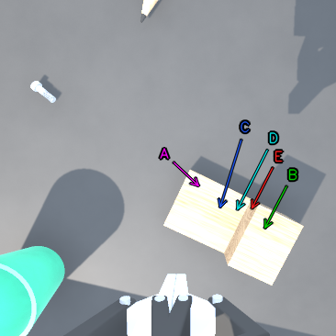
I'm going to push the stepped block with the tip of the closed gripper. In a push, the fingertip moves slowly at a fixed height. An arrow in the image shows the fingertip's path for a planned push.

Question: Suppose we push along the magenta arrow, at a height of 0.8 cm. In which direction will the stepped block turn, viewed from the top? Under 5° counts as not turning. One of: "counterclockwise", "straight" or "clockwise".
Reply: straight
